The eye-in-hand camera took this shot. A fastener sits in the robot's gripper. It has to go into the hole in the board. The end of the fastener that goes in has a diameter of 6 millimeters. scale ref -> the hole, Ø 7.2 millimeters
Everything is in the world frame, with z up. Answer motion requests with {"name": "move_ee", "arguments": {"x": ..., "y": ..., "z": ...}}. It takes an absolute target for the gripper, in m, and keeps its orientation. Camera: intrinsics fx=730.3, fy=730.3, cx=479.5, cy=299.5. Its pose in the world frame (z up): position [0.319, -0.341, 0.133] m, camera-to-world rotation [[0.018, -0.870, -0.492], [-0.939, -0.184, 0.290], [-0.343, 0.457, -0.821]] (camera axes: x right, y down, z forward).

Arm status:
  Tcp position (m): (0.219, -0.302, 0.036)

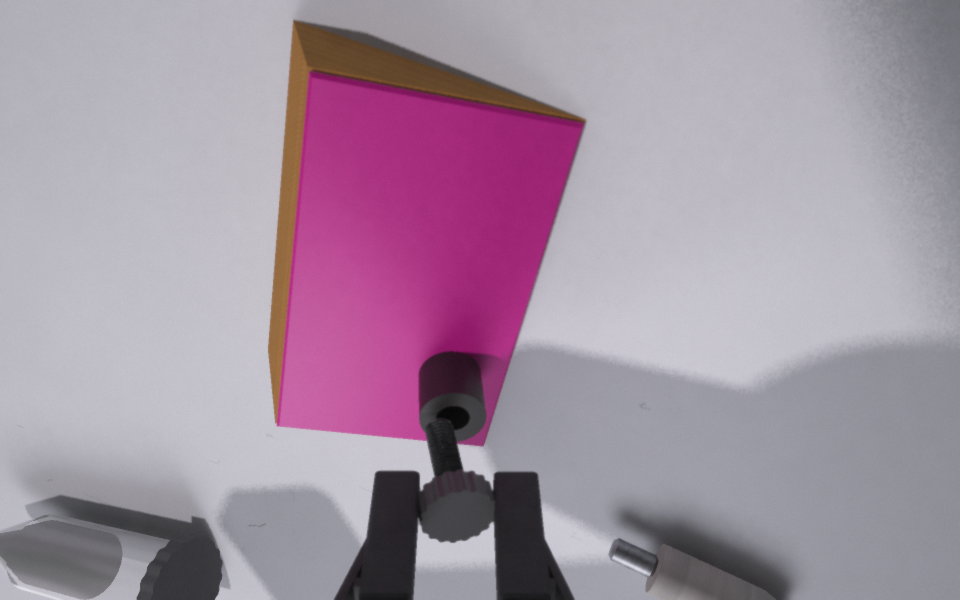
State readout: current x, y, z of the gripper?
(0.219, -0.302, 0.036)
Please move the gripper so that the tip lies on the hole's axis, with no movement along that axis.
{"name": "move_ee", "arguments": {"x": 0.219, "y": -0.305, "z": 0.035}}
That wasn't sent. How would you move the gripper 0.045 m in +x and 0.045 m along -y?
{"name": "move_ee", "arguments": {"x": 0.264, "y": -0.347, "z": 0.036}}
